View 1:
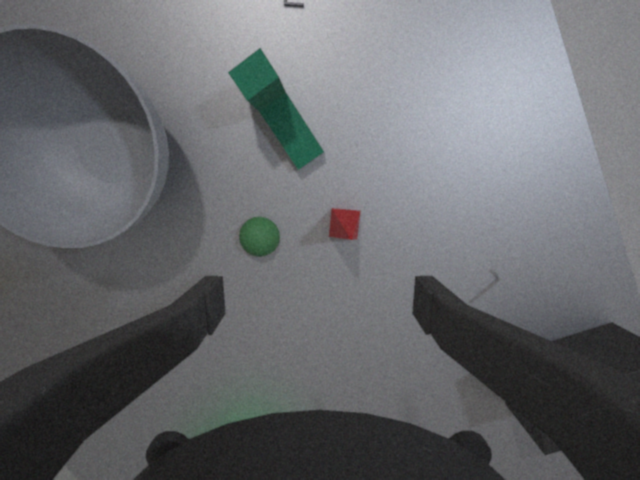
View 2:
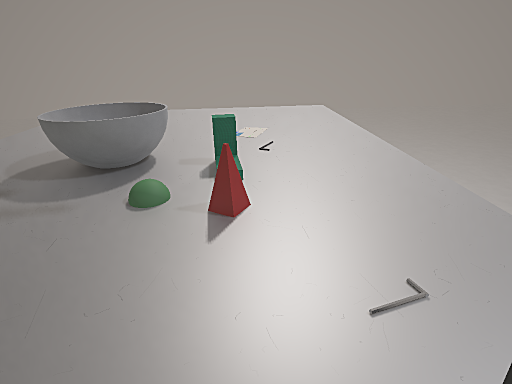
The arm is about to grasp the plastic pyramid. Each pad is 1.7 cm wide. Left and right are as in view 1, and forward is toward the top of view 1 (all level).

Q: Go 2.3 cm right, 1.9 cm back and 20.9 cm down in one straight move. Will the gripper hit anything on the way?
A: No
